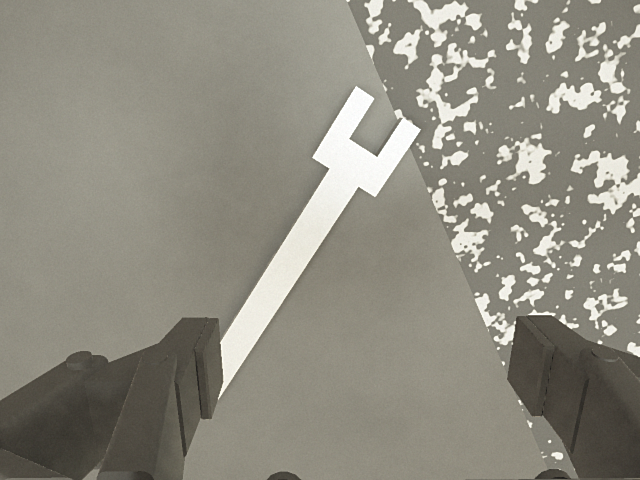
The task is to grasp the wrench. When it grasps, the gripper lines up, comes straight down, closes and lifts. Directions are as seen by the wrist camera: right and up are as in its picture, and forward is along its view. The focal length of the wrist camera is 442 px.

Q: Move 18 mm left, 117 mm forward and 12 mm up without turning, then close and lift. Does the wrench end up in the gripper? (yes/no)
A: yes

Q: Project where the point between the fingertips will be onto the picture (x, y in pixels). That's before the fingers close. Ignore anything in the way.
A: (308, 270)
